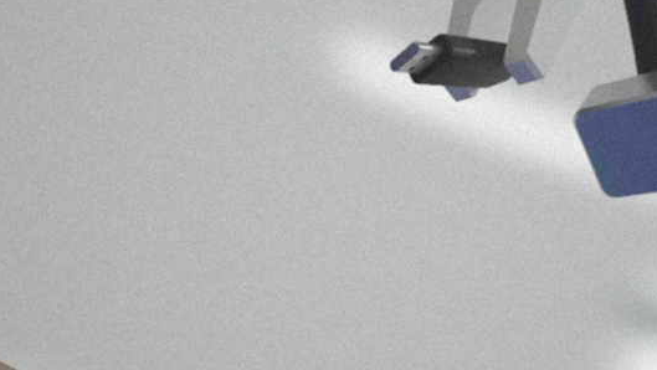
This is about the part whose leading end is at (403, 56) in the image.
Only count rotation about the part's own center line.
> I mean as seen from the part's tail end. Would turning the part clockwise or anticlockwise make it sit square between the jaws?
Anticlockwise
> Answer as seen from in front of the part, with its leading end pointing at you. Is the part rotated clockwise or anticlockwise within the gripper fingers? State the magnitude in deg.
Anticlockwise, 18.5 degrees
